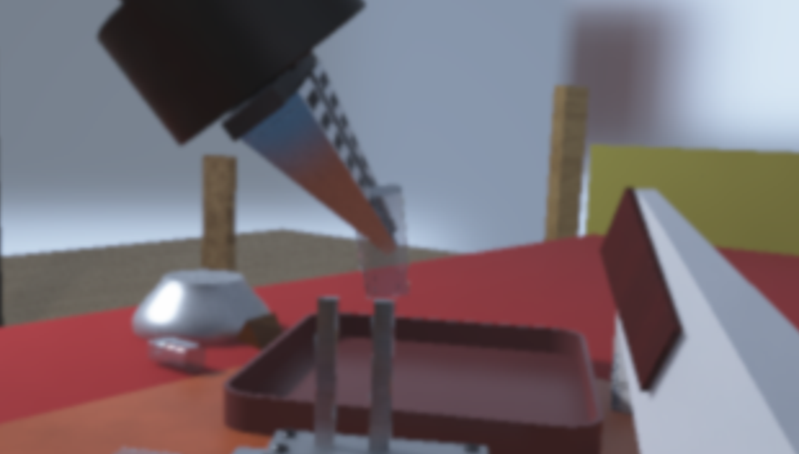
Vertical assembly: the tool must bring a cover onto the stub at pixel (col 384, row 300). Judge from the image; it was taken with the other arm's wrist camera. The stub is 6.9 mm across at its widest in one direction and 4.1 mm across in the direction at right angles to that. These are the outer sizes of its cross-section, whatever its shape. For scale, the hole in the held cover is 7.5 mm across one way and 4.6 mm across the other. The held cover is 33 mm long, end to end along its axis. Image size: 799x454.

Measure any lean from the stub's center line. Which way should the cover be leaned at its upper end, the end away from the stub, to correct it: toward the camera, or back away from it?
Back away from it
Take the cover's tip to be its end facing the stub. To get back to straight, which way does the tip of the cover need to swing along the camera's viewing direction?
Toward the camera
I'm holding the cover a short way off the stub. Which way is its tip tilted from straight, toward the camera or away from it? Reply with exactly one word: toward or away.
away
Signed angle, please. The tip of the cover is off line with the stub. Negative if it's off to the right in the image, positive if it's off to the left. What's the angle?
-8°
